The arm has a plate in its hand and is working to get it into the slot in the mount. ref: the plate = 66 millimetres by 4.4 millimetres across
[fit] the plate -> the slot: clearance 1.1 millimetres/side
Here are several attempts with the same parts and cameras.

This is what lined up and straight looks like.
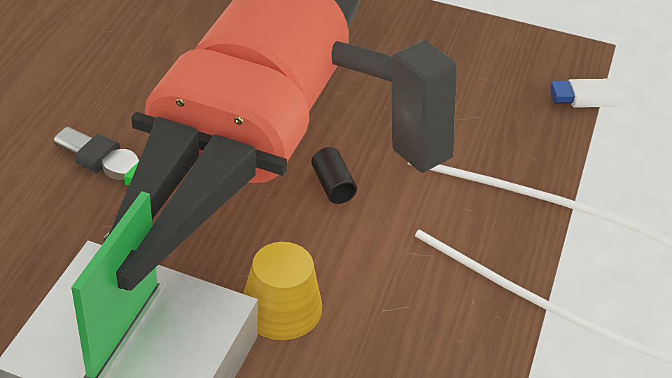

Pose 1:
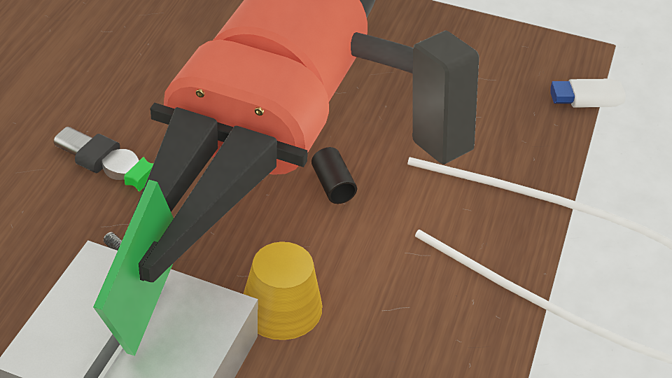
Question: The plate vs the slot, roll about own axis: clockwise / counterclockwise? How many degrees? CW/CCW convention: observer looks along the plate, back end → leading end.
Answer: counterclockwise, 3.2°
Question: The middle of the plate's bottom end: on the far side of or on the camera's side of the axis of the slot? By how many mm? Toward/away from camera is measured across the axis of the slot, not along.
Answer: far side, 10.0 mm
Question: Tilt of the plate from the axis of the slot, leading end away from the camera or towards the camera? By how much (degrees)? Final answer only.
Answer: away, 17.5°
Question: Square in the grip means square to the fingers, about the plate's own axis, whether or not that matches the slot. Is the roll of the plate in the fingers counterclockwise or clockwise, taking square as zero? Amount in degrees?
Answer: counterclockwise, 3.0°

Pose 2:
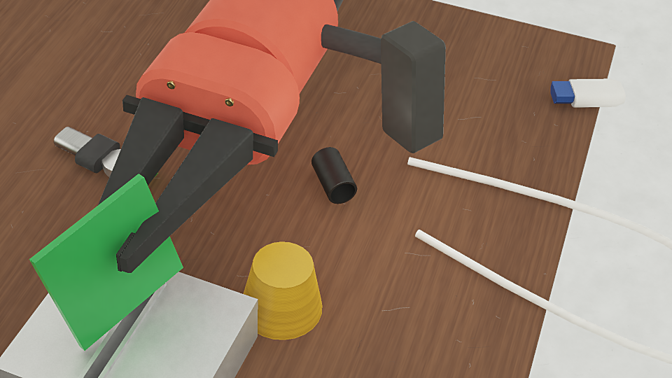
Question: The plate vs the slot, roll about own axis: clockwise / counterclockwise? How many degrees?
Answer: clockwise, 23.2°
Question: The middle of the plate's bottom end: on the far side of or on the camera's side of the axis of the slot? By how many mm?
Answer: far side, 8.6 mm
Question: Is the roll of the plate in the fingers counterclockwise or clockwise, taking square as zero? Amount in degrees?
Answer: clockwise, 23.4°

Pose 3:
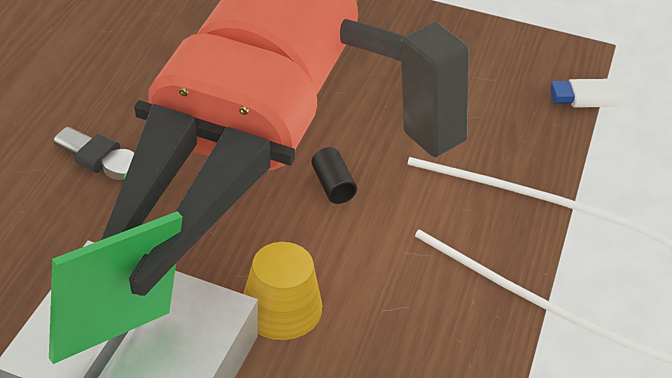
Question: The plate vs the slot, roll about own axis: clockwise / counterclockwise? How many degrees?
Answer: clockwise, 29.8°
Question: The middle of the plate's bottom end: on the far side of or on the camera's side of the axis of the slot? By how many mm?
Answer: camera's side, 9.3 mm
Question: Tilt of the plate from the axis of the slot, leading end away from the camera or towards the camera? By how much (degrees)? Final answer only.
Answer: towards, 2.4°
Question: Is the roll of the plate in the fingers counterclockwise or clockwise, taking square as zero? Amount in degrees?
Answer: clockwise, 29.5°

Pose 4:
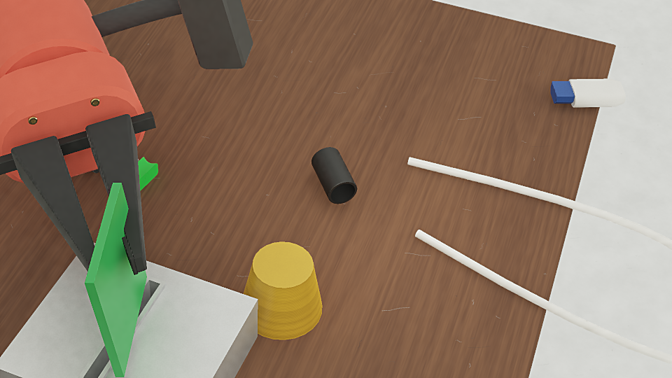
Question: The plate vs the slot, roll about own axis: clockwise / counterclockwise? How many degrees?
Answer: counterclockwise, 18.5°
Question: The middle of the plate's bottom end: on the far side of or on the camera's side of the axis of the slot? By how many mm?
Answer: far side, 0.4 mm
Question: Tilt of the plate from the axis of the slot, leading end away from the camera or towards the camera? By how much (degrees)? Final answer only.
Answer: towards, 3.8°
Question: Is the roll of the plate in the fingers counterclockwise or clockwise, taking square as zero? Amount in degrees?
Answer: clockwise, 24.8°
